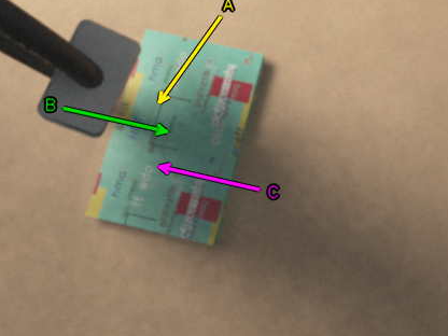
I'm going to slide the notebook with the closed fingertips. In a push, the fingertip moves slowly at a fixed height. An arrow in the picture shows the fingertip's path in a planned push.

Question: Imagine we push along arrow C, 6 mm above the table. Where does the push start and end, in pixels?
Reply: From (258, 189) to (160, 166)

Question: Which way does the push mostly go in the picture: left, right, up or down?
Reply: left

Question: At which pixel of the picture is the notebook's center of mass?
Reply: (180, 133)

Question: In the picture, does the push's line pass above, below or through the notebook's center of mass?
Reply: Below it

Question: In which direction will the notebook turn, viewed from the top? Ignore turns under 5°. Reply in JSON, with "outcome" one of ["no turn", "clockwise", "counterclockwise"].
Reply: {"outcome": "clockwise"}
